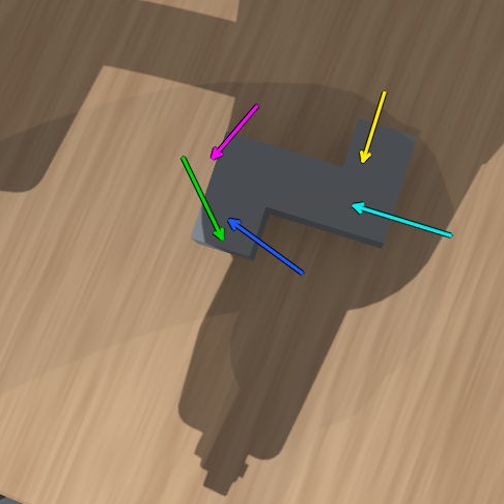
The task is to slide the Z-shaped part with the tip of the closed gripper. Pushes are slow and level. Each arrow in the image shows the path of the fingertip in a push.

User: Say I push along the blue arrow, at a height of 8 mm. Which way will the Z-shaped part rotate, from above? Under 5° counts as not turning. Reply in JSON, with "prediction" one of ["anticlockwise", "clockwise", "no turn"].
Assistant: {"prediction": "clockwise"}
